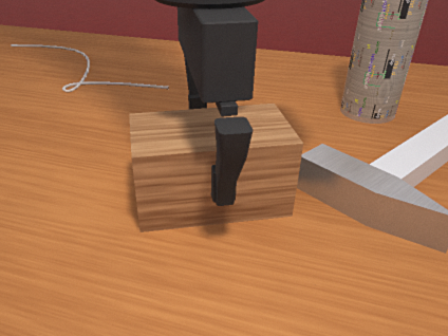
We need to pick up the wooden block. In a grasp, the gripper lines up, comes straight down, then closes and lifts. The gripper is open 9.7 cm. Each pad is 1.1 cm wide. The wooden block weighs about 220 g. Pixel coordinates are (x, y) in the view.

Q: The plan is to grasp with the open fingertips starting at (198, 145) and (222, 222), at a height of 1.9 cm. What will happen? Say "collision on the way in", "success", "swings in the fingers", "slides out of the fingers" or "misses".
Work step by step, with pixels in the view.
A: Way in: clear.
The fingers overlap it by 3.8 cm from their tips.
Width at the pads: 6.0 cm
Once gripped, the pads press on it head-on.
Weight: about 220 g
Center of mass: (210, 164), 0.2 cm horizontally from the middle of where it's gripped
The pads can hold that.
Answer: success
